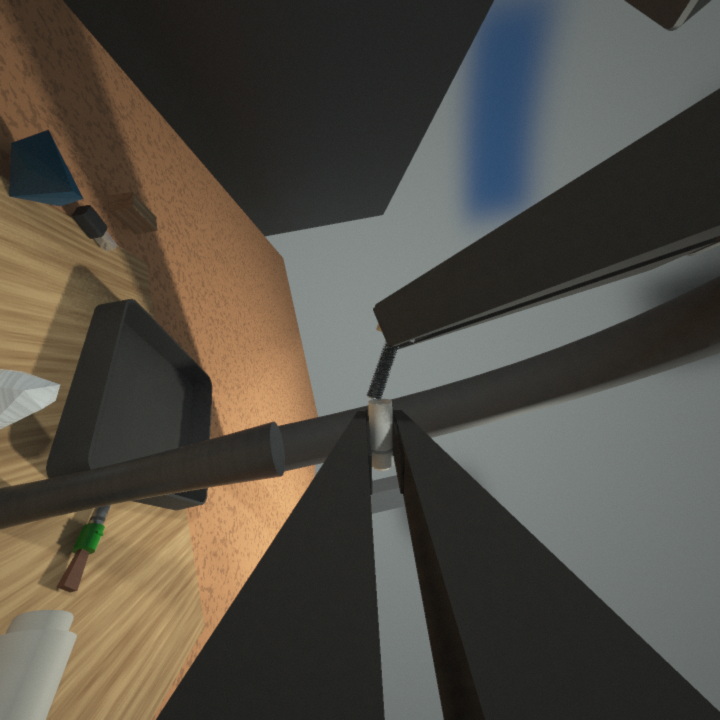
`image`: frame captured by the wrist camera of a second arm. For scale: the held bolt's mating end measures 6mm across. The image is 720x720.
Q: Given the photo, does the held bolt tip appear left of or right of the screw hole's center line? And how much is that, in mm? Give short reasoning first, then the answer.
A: Tip at (373, 397), screw hole at (380, 401)
Gap along the axis ≈ 2.5 mm
Pushed straight in, it lands at (373, 404)
Its miss has a component of 6.5 px left
Scale that way ≈ 2.66 px/mm
Offset = 6.5 / 2.66 = 2.4 mm
=> 2.4 mm left
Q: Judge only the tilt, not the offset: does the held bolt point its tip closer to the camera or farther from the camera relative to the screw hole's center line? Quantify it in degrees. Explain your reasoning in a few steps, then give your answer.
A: Tip at (373, 397)
10 mm back along its center line: (382, 372)
If it were straight, that would be at (373, 371)
The difference has a component of 0.1 px farther from the camera
At about 0.49 px/mm, that's 0.1 / 0.49 = 0.2 mm
Its tail end leans asin(0.2 / 10) = 1° that way, so its tip points closer to the camera
=> 1° closer
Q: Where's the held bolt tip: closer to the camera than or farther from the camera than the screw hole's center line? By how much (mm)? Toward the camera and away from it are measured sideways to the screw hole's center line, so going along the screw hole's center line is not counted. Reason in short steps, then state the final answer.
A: Tip at (373, 397), screw hole at (380, 401)
Gap along the axis ≈ 2.5 mm
Pushed straight in, it lands at (373, 404)
Its miss has a component of 2.6 px closer to the camera
Scale that way ≈ 0.73 px/mm
Offset = 2.6 / 0.73 = 3.6 mm
=> 3.6 mm closer
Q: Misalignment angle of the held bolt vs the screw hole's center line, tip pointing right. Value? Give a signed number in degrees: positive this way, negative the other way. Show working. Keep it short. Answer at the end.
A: Tip at (373, 397)
10 mm back along its center line: (382, 372)
If it were straight, that would be at (373, 371)
The difference has a component of 9.3 px right
At about 2.74 px/mm, that's 9.3 / 2.74 = 3.4 mm
Its tail end leans asin(3.4 / 10) = 20° that way, so its tip points left
=> -20
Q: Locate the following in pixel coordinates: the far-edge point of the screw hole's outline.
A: (380, 399)
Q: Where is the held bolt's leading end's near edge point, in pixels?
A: (373, 399)
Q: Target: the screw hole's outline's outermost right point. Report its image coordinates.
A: (388, 401)
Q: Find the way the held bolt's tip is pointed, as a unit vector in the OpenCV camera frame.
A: [-0.31, 0.94, 0.12]
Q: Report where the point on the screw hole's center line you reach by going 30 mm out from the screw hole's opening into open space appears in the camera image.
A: (378, 322)
